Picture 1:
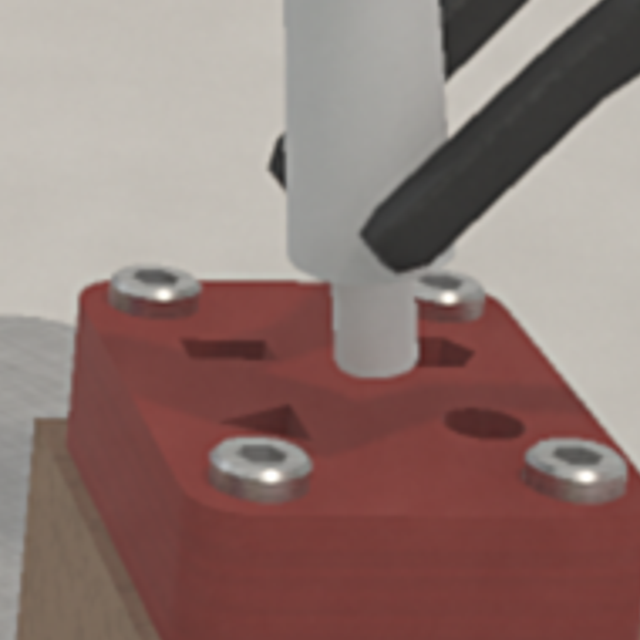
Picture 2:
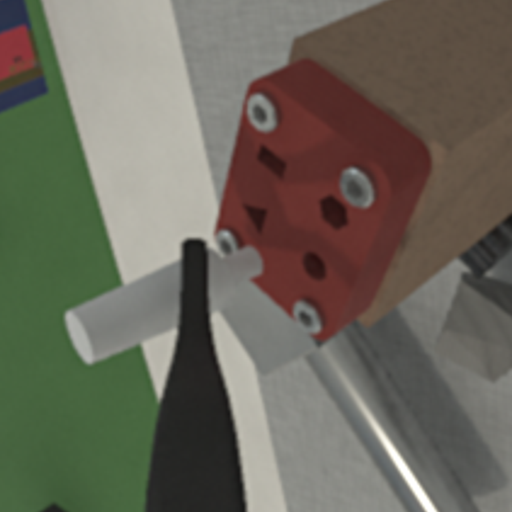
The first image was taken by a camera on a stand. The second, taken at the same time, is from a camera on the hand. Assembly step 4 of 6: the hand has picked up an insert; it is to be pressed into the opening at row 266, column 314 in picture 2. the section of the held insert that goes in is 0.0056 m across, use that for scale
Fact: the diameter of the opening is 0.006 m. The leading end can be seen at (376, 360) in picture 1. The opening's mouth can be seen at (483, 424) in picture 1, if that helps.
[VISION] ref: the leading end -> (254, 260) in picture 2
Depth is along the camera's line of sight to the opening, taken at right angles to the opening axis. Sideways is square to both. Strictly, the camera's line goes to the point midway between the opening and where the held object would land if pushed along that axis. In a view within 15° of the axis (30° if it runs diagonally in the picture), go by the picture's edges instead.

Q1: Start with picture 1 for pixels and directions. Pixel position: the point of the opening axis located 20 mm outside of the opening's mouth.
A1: (514, 152)

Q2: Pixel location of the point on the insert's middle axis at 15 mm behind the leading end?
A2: (367, 158)

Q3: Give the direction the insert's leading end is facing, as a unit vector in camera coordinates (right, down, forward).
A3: [0.06, 0.94, 0.32]

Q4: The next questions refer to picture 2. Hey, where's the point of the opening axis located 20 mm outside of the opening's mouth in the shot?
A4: (236, 318)

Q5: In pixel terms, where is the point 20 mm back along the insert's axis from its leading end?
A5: (161, 301)

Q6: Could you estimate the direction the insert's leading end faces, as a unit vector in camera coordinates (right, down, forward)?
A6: [0.84, -0.33, 0.44]

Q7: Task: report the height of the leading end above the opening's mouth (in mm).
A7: 5.8 mm

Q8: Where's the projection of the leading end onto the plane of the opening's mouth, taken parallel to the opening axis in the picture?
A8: (275, 246)

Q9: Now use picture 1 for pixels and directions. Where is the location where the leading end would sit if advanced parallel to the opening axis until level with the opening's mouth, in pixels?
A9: (368, 439)

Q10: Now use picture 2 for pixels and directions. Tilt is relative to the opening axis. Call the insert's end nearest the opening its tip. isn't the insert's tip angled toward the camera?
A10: yes

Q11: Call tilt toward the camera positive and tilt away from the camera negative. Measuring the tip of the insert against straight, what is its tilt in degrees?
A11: +6.5°

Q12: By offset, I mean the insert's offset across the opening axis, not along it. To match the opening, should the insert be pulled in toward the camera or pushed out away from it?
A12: Pulled in

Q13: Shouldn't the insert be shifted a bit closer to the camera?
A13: Yes

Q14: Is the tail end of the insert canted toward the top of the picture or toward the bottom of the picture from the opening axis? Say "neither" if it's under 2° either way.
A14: Up
